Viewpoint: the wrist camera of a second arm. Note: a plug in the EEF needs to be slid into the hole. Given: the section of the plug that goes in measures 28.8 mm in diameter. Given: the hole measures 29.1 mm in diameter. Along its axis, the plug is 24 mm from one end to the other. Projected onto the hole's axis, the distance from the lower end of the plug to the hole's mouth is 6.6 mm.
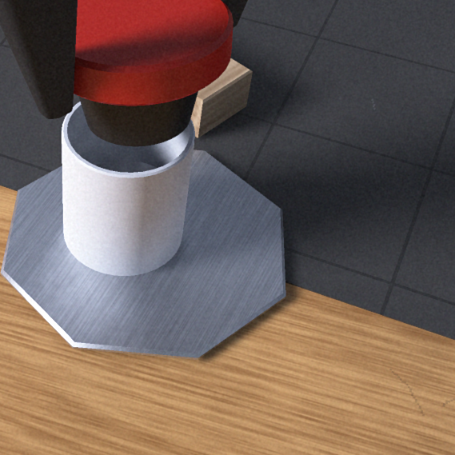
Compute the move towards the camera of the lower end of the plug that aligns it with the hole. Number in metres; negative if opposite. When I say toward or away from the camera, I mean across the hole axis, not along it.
-0.003
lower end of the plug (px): [138, 116]
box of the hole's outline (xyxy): [67, 90, 189, 172]
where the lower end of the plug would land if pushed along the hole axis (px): [136, 137]
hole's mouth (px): [128, 129]
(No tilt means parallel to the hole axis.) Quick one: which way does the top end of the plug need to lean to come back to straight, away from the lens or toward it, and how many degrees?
Toward the lens, 7°
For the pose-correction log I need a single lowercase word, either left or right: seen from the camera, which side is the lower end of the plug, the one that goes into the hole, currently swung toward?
right
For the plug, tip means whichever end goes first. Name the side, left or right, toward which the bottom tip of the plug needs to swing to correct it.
left
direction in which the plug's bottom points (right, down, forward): [0.08, 0.71, 0.70]
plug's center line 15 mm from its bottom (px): [137, 57]
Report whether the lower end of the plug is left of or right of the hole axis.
right
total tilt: 8°
